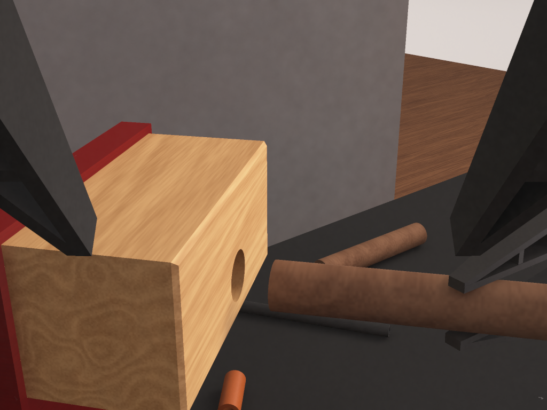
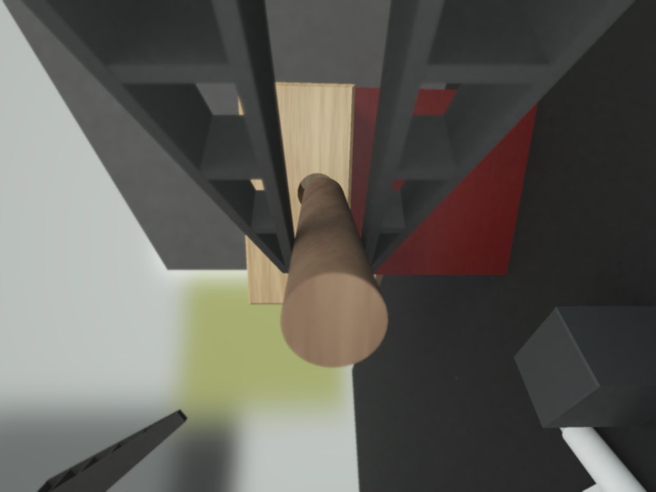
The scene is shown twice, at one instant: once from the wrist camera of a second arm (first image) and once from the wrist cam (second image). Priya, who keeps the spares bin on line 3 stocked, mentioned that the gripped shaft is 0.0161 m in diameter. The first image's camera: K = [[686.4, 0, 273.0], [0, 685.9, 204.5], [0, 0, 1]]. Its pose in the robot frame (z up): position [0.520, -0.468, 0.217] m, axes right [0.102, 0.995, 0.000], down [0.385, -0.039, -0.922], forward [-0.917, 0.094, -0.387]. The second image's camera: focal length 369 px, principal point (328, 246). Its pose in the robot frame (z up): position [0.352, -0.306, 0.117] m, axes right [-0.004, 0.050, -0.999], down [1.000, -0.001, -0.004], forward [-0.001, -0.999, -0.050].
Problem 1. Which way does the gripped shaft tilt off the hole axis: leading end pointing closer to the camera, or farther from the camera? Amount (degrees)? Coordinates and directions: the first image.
Farther, 1°
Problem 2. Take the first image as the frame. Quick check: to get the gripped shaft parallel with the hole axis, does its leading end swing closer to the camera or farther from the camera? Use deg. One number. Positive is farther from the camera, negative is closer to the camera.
-1
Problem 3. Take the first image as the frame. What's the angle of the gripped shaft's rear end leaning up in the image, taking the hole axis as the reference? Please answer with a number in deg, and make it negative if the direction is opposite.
1
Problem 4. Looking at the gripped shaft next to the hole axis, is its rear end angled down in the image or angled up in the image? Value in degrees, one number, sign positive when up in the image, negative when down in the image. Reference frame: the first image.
1
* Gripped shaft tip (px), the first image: (273, 285)
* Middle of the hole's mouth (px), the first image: (238, 275)
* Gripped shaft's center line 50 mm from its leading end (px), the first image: (438, 301)
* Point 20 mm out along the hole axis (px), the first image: (301, 282)
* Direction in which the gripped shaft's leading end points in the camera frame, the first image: [-0.97, -0.07, 0.22]
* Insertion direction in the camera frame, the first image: [-0.98, -0.08, 0.20]
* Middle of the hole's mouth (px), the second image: (317, 193)
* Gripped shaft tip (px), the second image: (323, 197)
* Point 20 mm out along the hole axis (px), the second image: (318, 202)
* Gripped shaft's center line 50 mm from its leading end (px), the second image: (326, 236)
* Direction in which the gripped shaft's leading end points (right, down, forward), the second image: [-0.03, -0.32, 0.95]
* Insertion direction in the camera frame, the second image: [-0.05, -0.31, 0.95]
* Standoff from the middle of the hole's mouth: 11.4 mm
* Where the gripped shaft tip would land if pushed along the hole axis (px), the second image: (322, 192)
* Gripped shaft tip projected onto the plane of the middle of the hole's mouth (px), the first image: (238, 281)
